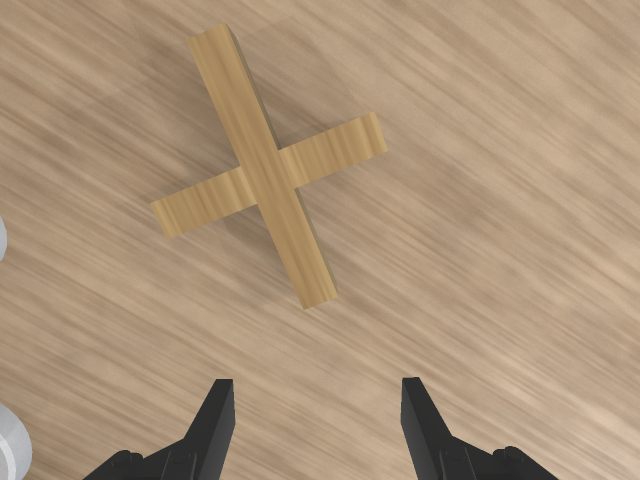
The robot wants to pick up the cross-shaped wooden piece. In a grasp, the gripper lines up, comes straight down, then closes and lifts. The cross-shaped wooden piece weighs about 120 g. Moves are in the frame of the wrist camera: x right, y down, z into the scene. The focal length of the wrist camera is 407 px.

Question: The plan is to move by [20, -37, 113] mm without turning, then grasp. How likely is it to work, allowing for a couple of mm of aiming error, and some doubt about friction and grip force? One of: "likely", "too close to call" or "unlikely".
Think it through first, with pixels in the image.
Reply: Open fingertips: [303, 273] and [397, 272]
Their height above the table: 16 mm
Way in: a finger hits the cross-shaped wooden piece at [296, 294].
Answer: unlikely
